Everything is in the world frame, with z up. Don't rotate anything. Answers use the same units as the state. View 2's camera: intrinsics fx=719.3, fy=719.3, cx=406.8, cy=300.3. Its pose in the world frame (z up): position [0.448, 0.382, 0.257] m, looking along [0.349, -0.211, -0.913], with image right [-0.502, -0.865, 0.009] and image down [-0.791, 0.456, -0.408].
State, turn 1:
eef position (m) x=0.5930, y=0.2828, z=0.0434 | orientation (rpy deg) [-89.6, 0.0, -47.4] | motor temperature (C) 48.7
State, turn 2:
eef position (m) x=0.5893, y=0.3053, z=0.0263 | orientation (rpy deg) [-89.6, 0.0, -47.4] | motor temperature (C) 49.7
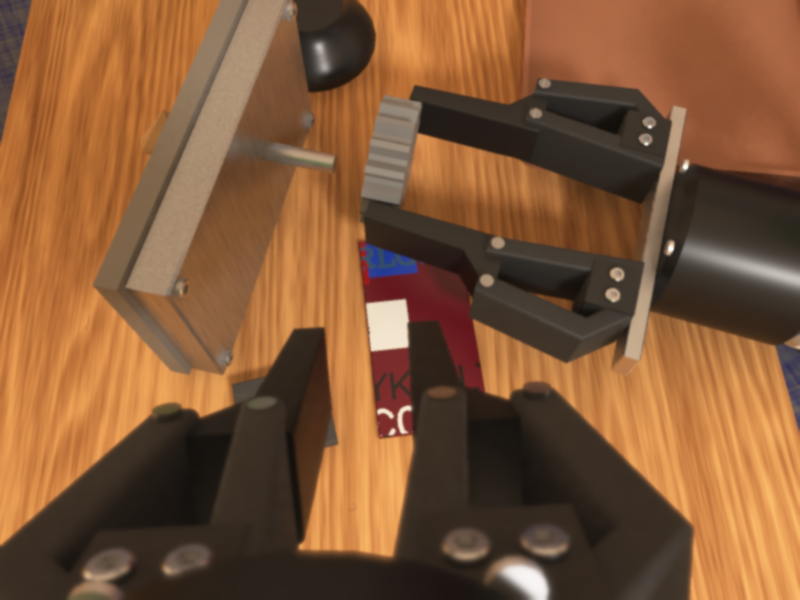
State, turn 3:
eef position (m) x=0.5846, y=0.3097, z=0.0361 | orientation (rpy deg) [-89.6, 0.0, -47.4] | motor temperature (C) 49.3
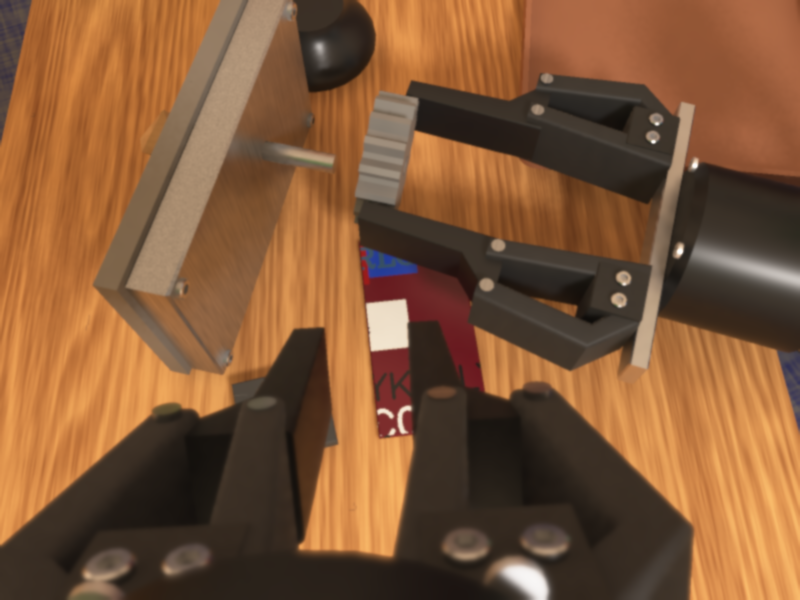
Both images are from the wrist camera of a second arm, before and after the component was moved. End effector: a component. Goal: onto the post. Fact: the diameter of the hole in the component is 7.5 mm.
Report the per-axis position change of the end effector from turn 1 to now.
x=-0.0084, y=0.0269, z=-0.0073

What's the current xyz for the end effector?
x=0.5846, y=0.3097, z=0.0361
